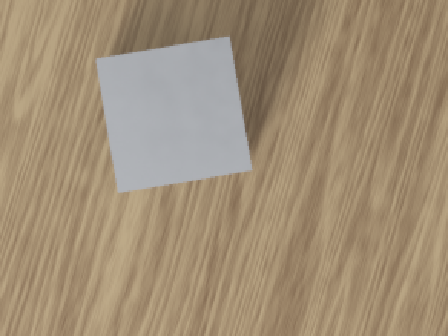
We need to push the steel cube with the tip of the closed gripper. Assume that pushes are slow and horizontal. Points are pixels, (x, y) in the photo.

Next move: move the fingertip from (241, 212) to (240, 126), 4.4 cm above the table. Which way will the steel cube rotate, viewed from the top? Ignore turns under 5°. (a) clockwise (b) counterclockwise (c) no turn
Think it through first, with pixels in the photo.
In the photo, it goes mostly up.
The center of mass is at (173, 117).
The push's line passes right of the center of mass.
Pushing up, right of the center of mass, turns it counterclockwise.
Answer: b
